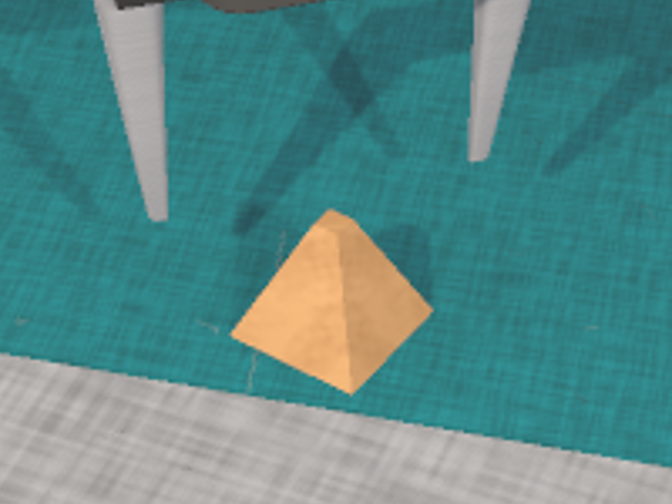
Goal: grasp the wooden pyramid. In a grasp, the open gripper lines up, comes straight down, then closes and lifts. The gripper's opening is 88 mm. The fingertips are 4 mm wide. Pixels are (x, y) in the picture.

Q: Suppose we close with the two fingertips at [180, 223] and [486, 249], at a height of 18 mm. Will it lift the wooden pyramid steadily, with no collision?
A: No
